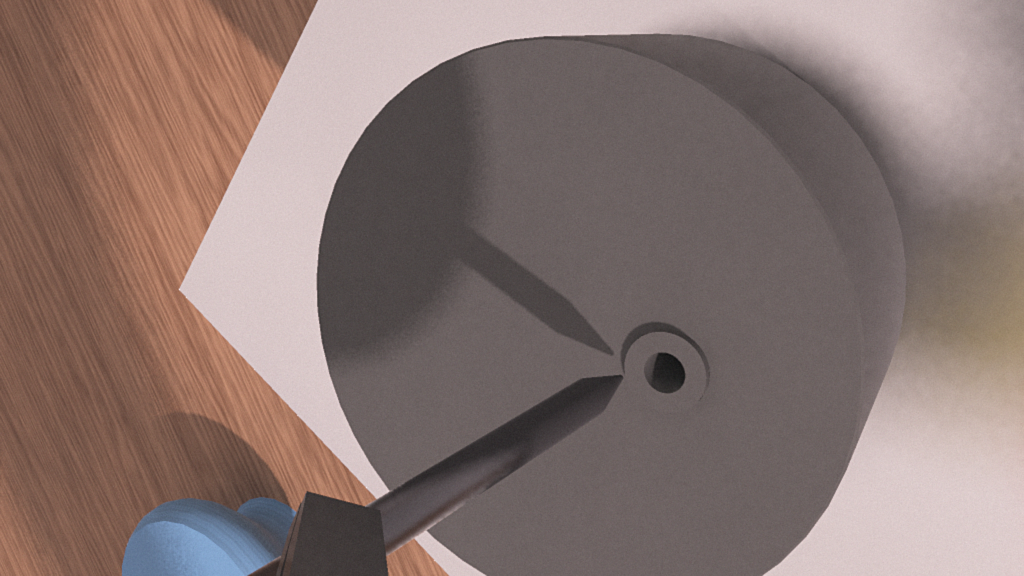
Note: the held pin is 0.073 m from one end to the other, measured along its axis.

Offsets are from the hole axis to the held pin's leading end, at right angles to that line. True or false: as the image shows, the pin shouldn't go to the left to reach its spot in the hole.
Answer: True
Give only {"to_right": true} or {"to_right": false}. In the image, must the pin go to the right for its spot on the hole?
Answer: {"to_right": true}
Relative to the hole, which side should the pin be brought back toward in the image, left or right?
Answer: Right
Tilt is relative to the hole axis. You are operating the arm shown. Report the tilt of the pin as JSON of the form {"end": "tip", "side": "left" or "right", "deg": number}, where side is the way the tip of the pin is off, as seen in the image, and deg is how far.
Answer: {"end": "tip", "side": "right", "deg": 9}
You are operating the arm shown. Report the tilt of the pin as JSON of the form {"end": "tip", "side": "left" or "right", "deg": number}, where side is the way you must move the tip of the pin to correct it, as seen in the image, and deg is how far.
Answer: {"end": "tip", "side": "left", "deg": 9}
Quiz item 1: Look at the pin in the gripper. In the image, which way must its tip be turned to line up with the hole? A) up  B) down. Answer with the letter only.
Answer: B
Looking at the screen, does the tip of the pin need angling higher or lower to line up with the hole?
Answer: Lower
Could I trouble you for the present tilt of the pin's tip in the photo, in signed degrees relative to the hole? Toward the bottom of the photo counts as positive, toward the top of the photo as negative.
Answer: -2°
